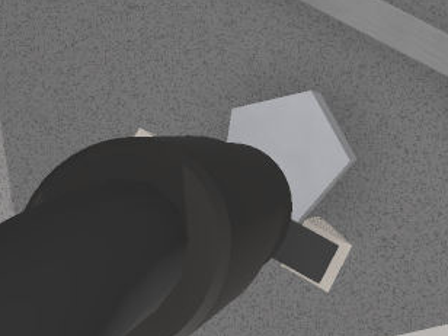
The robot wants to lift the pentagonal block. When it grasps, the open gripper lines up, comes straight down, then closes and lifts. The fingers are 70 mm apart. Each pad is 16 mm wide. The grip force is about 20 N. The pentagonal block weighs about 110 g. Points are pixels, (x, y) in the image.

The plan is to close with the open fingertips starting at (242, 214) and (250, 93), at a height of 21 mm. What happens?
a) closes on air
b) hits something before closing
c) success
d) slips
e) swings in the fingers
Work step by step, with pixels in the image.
Way in: clear.
The fingers overlap it by 12 mm from their tips.
Width at the pads: 58 mm
Once gripped, the pads press on it about 20° from head-on.
Weight: about 110 g
Center of mass: (287, 153), 24 mm horizontally from the middle of where it's gripped
The pads can hold that.
Answer: c
